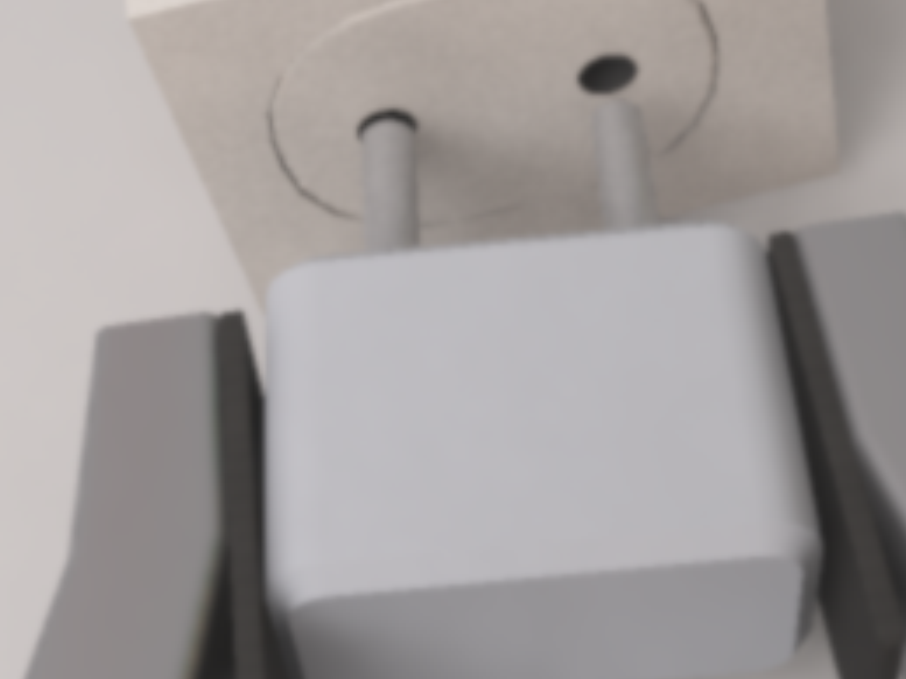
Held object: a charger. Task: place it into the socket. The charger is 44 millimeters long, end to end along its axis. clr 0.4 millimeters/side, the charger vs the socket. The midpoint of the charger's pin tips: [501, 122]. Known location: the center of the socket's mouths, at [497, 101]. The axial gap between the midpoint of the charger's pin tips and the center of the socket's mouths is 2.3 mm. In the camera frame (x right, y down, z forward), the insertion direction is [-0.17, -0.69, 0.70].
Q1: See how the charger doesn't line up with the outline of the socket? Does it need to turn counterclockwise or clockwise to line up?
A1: counterclockwise

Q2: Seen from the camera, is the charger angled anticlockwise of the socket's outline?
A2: No

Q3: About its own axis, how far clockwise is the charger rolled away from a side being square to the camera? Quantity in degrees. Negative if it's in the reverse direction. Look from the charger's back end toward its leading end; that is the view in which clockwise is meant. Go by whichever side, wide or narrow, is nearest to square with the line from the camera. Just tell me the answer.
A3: 0.3

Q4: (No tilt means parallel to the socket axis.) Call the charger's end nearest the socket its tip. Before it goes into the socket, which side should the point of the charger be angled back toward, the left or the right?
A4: It should be angled back toward the left.

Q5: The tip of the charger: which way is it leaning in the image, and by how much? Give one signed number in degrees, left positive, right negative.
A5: -5.9°

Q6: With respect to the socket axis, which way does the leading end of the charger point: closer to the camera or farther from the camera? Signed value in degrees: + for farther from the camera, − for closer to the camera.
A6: -0.2
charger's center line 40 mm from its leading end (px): [543, 575]
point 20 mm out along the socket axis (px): [542, 299]
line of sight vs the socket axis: 51.0°
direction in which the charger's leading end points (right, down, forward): [-0.07, -0.72, 0.69]
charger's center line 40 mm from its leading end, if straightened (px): [601, 563]
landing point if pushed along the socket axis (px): [497, 101]
